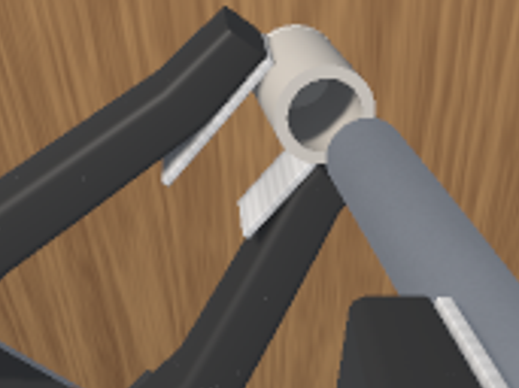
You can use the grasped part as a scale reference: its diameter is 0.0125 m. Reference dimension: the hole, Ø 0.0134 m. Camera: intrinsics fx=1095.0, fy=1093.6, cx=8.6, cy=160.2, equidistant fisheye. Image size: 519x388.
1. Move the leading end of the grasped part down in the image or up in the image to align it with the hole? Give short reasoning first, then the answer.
Tip at (365, 156), hole at (325, 115)
Gap along the axis ≈ 23.1 mm
Pushed straight in, it lands at (329, 105)
Its miss has a component of 9.7 px up in the image
Scale that way ≈ 5.56 px/mm
Offset = 9.7 / 5.56 = 1.7 mm
So: Down
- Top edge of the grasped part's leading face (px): (369, 117)
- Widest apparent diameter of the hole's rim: 77 px
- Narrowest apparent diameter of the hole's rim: 70 px
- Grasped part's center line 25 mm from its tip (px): (413, 224)
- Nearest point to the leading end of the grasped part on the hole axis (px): (360, 167)
